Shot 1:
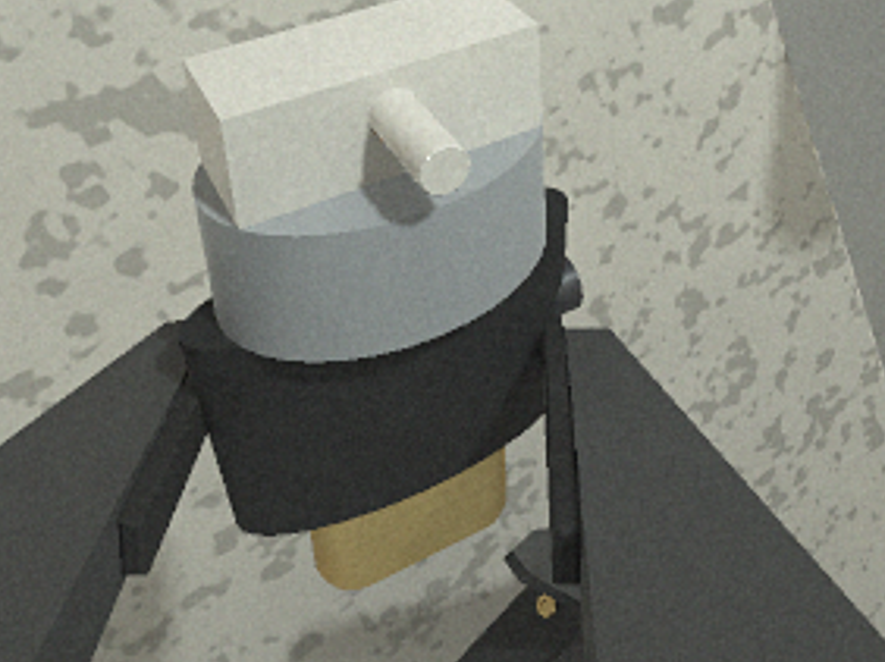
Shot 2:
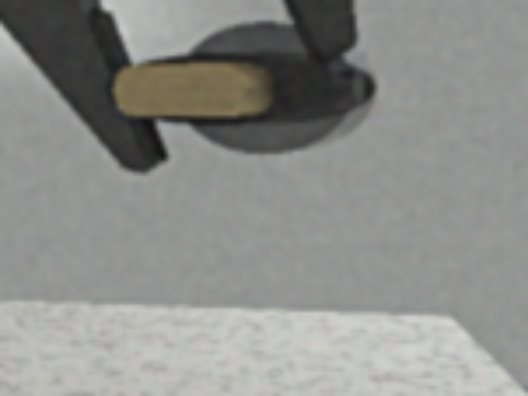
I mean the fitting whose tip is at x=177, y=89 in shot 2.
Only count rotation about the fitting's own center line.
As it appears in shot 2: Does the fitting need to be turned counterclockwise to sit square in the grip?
yes

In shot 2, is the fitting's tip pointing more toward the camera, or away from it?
toward
